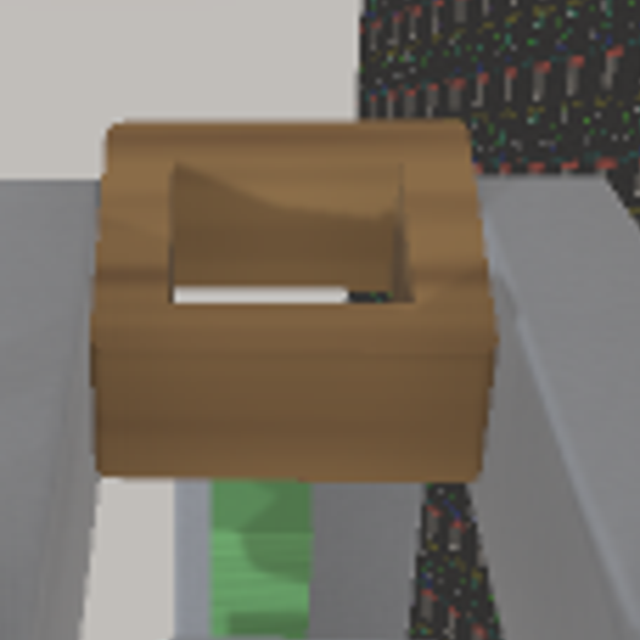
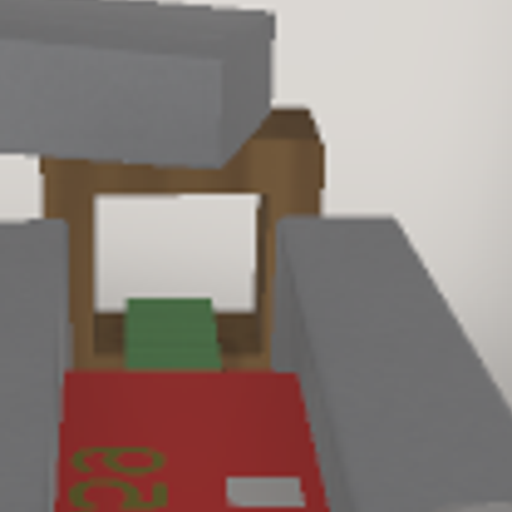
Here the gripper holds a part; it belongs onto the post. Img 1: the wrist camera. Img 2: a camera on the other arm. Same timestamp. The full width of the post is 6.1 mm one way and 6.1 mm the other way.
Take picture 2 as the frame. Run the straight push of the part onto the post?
Yes. It's lined up and straight, so push it straight on.
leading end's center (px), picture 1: [282, 359]
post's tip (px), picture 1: [261, 497]
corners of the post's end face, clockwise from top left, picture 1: [211, 462], [310, 463], [313, 533], [210, 531]
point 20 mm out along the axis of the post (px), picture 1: [270, 237]
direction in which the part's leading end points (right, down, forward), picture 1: [0.08, 0.74, 0.67]
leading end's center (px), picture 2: [179, 276]
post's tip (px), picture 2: [167, 339]
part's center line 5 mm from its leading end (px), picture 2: [177, 254]
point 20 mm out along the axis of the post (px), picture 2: [161, 246]
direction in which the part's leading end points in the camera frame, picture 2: [-0.12, 0.41, -0.90]
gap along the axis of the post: 10.2 mm
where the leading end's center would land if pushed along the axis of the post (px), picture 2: [183, 326]
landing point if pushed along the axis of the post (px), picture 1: [277, 484]

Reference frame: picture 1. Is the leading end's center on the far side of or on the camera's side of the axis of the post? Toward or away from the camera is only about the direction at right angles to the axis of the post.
far side

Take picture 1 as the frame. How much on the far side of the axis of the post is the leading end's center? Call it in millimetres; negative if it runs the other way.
1.2
